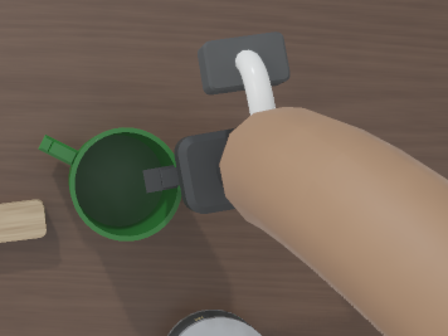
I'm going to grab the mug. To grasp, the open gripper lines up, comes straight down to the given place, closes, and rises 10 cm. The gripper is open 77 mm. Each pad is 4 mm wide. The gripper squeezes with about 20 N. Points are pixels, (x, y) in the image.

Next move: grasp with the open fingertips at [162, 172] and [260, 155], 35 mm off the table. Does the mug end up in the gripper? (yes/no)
yes
